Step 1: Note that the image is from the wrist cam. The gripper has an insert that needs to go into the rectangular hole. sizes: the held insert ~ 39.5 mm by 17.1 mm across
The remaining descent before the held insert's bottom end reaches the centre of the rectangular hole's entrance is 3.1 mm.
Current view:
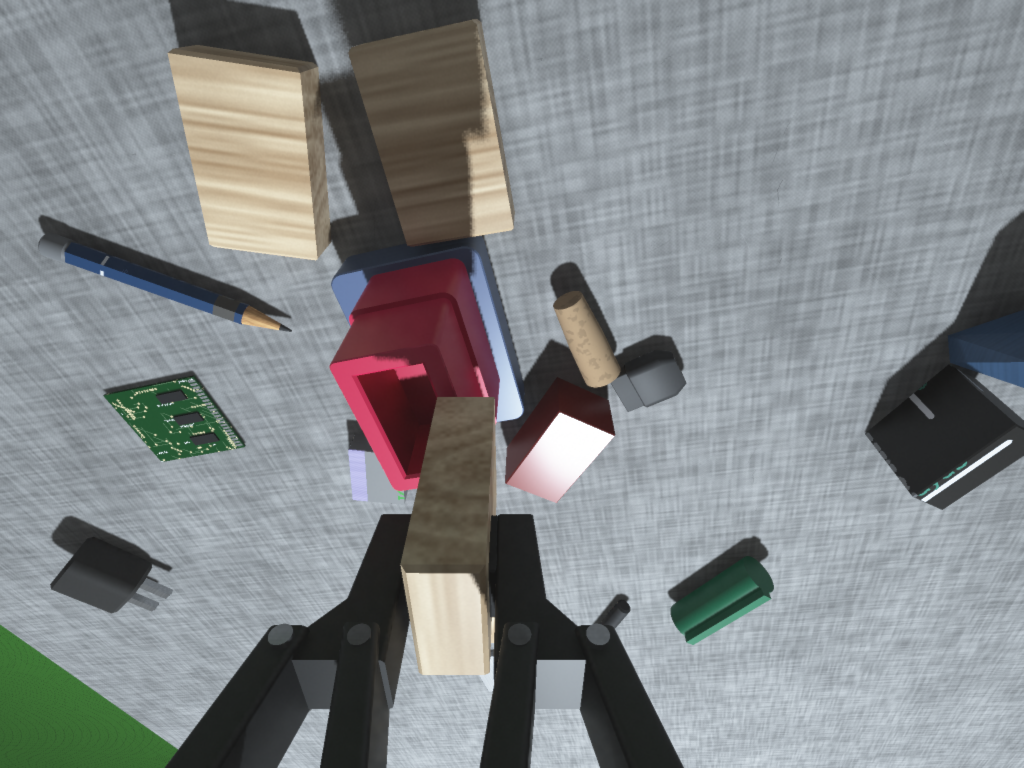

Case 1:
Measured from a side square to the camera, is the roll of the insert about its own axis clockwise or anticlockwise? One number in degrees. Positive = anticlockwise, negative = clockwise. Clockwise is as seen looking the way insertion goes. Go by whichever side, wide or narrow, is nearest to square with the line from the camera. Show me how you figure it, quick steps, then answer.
Across its tip, its midline runs from (446, 446) to (492, 446)
Square to the camera, that would run from (446, 443) to (492, 448)
So it's rolled about 8° anticlockwise
Final answer: 8
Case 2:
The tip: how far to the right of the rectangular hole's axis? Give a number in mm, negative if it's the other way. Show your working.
Tip at (469, 446), rectangular hole at (413, 425)
Gap along the axis ≈ 3.1 mm
Pushed straight in, it lands at (470, 439)
Its miss has a component of 58.4 px to the right
Scale that way ≈ 3.12 px/mm
Offset = 58.4 / 3.12 = 18.7 mm
Final answer: 18.7
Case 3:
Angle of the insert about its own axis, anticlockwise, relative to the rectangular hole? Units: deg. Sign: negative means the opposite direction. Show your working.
Across its tip, its midline runs from (446, 446) to (492, 446)
Matched to the rectangular hole, that would run from (447, 450) to (491, 442)
So it's rolled about 13° clockwise
Final answer: -13
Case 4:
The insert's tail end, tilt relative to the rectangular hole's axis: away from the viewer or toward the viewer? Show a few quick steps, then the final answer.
Tip at (469, 446)
50 mm back along its center line: (454, 578)
If it were straight, that would be at (449, 587)
The difference has a component of 8.9 px toward the viewer
At about 2.41 px/mm, that's 8.9 / 2.41 = 3.7 mm
Its tail end leans asin(3.7 / 50) = 4° that way, so its tip points away from the viewer
Final answer: Toward
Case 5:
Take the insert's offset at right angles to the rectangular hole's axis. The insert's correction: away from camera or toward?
Toward the camera.
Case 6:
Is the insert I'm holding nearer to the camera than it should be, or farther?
It's farther than it should be.
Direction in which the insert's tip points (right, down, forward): [0.00, -0.53, 0.84]
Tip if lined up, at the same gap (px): (411, 432)
